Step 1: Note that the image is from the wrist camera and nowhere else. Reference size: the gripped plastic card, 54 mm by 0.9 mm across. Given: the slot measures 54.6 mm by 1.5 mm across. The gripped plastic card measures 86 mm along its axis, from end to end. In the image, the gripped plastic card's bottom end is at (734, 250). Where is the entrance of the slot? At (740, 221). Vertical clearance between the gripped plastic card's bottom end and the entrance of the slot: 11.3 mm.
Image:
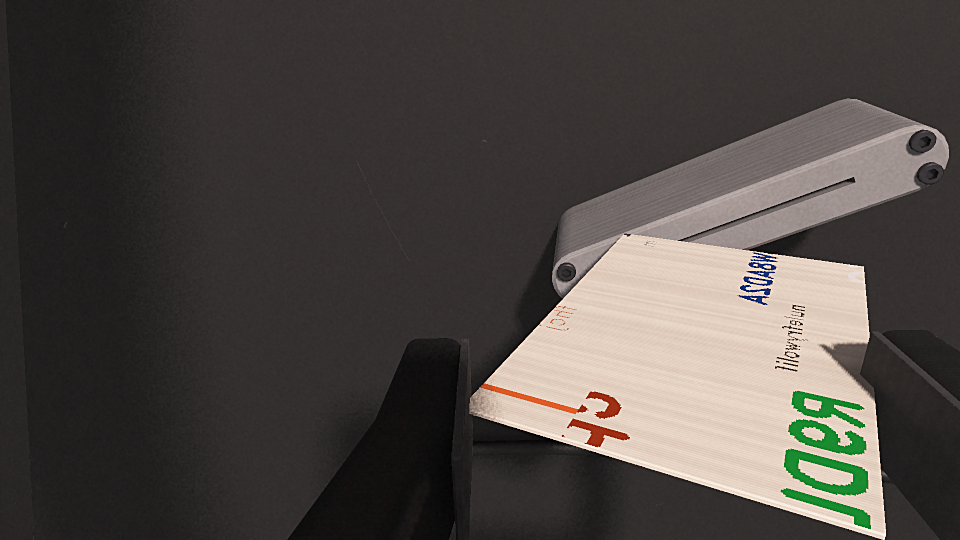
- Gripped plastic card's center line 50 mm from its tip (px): (694, 341)
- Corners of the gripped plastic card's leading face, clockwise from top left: (630, 233), (856, 265), (855, 269), (629, 237)
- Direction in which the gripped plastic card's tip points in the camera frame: [0.47, -0.35, 0.81]
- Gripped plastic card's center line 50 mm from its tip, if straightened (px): (798, 359)
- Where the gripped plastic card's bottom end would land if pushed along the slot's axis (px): (725, 234)
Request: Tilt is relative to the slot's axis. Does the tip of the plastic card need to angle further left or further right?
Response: Further left
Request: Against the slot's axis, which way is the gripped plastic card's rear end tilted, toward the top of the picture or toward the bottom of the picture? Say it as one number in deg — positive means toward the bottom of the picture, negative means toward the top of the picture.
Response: -0.4
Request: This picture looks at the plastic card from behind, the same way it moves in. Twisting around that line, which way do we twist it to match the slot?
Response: Counterclockwise.
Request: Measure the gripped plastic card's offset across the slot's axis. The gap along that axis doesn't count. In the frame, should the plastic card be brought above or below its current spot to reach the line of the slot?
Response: Above
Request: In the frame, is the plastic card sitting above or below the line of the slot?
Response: Below
